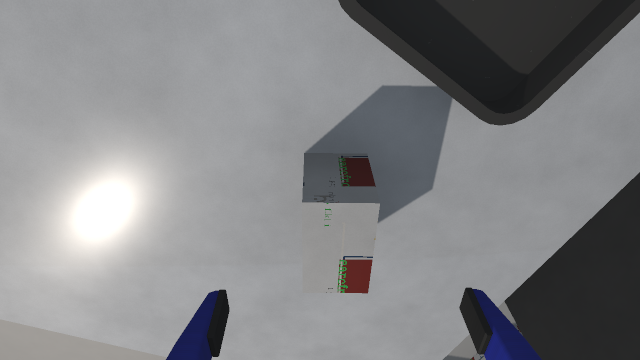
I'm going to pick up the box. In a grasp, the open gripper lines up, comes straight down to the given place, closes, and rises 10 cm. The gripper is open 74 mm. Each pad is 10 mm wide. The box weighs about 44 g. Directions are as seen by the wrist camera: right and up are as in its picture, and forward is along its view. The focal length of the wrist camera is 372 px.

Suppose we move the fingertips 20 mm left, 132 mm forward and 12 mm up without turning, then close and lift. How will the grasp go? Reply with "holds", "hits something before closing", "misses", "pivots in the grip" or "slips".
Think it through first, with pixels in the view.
Open fingertips: (246, 218) and (356, 217)
Their height above the table: 24 mm
Way in: a finger hits the box at (365, 246).
Answer: hits something before closing

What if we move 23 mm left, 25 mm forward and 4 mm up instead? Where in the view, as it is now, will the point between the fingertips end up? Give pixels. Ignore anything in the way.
(281, 266)

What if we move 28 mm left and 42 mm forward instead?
(273, 266)
